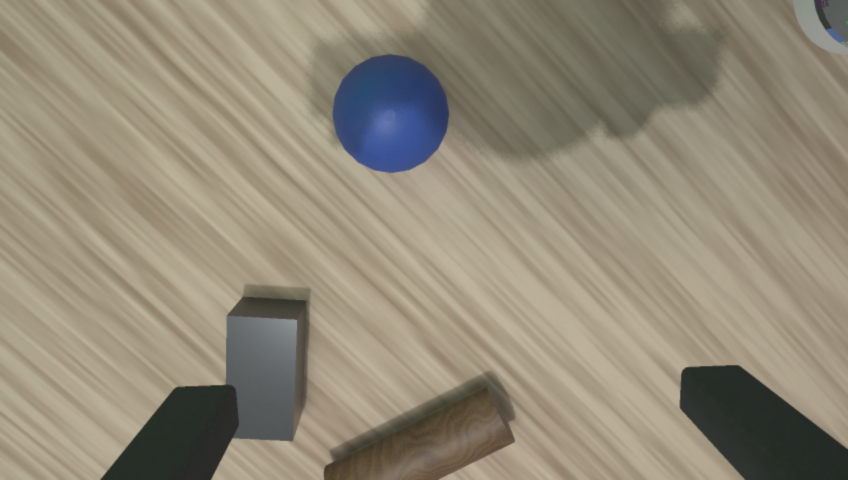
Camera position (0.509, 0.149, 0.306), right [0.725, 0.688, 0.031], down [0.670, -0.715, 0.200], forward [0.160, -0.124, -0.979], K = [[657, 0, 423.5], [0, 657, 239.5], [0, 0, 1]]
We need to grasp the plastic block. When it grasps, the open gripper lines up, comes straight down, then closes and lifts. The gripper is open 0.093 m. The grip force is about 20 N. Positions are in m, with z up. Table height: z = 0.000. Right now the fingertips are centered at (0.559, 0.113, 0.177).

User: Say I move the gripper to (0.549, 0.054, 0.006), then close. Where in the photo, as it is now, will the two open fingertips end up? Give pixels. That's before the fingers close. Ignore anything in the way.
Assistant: (228, 316) and (425, 309)

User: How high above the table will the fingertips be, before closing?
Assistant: 0.006 m

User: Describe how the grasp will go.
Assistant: It slips out as the fingers close.

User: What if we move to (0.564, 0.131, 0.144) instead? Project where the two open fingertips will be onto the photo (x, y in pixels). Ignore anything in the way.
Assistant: (329, 312) and (687, 299)

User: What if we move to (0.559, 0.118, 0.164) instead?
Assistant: (267, 363) and (671, 348)
